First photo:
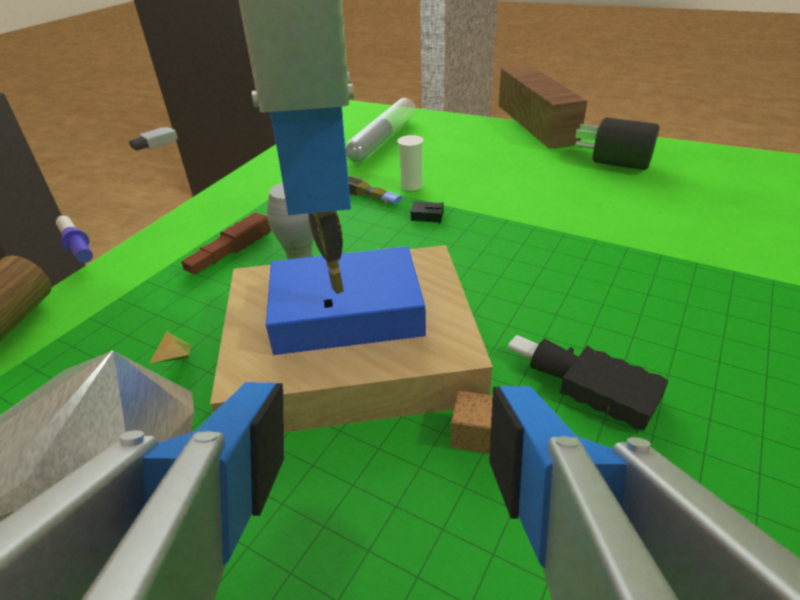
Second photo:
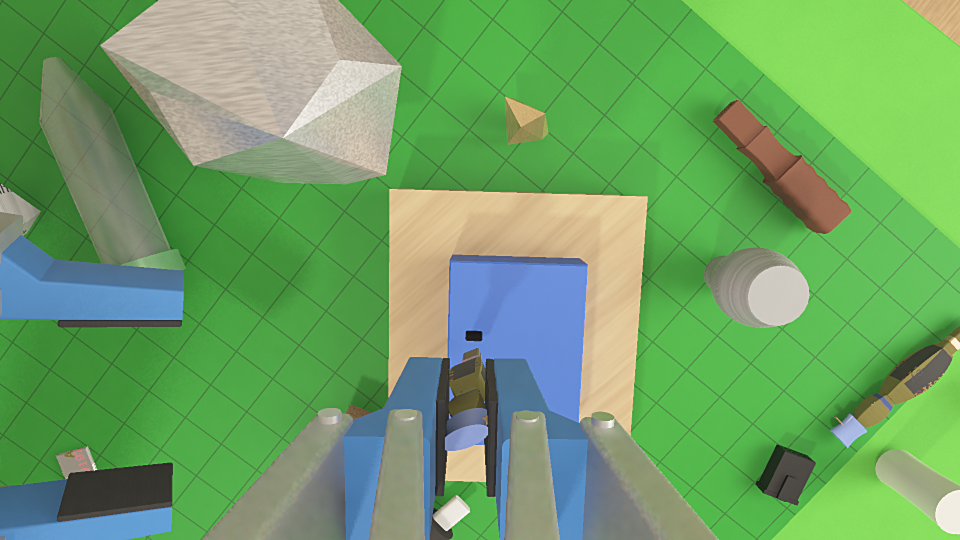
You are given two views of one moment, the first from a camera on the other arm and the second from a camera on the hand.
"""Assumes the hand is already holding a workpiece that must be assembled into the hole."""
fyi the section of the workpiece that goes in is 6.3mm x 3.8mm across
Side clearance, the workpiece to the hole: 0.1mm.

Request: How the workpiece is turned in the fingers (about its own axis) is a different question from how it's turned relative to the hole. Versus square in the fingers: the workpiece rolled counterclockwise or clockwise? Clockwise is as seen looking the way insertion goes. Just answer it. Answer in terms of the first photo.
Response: Counterclockwise
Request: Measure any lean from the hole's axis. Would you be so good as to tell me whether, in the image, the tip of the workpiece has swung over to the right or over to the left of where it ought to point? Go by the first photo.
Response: It has swung 3° over to the right.
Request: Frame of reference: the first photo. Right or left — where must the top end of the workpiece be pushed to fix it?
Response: It must be pushed to the right.
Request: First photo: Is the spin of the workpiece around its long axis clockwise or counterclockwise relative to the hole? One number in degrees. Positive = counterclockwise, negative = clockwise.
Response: 23
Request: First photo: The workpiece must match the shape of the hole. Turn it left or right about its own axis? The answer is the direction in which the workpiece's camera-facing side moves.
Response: Left
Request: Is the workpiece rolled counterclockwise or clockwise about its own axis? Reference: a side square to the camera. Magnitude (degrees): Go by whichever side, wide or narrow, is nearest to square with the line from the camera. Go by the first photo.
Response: Can't tell exactly from this view: somewhere between 3° counterclockwise and 32° counterclockwise. A closer look or another angle would help.
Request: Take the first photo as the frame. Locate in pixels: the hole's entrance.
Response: [328, 303]
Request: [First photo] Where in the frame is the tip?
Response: [337, 289]
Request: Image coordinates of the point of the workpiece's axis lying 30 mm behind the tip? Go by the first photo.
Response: [326, 232]
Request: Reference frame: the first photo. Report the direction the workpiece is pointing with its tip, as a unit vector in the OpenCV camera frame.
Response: [0.09, 0.78, 0.62]
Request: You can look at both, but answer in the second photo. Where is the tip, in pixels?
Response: [472, 355]
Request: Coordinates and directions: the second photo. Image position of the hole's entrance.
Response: [473, 335]
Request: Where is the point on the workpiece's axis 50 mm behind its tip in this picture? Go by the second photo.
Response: [468, 400]
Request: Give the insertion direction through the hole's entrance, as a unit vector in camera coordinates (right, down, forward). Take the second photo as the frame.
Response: [0.01, -0.15, 0.99]
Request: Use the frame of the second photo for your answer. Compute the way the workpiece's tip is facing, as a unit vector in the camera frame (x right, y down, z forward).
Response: [0.01, -0.10, 0.99]
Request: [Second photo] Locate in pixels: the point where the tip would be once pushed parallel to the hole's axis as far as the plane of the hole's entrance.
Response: [472, 349]
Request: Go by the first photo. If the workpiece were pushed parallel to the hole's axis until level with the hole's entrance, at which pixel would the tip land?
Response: [339, 302]
